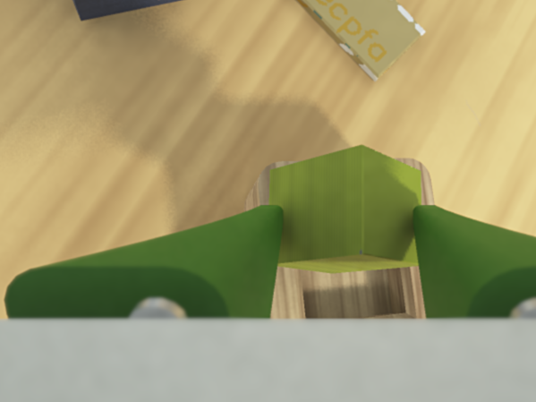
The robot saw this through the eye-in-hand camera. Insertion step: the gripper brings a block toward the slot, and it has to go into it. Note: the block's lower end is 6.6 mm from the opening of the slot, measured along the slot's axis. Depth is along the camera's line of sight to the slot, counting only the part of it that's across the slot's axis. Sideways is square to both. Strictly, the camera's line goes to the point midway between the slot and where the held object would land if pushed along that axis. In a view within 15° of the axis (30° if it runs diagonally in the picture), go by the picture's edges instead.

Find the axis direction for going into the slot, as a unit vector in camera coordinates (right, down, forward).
[-0.31, 0.15, 0.94]
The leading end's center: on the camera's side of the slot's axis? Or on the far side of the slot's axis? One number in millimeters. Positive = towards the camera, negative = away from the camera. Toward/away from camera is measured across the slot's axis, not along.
+9
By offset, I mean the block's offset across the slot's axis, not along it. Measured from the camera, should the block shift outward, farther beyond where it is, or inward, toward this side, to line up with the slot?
Outward
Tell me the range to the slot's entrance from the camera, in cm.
11.7 cm
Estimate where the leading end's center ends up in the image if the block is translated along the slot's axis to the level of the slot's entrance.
[294, 229]
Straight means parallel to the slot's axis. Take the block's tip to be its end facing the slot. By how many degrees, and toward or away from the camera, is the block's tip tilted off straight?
30 degrees, toward the camera.
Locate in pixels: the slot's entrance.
[353, 265]
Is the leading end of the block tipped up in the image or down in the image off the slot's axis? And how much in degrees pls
up, 14°
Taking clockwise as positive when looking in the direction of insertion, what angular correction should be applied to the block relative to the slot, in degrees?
-8°
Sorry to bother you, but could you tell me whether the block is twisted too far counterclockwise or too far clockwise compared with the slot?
Clockwise
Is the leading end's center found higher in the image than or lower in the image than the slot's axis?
higher
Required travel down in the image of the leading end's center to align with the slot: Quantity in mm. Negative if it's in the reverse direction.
+13
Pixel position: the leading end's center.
[301, 224]
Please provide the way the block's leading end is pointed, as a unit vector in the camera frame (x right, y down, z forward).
[-0.78, 0.11, 0.62]
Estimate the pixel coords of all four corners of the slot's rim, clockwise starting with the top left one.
[296, 216], [395, 210], [409, 312], [308, 325]
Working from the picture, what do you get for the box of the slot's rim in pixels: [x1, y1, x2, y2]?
[296, 210, 409, 325]
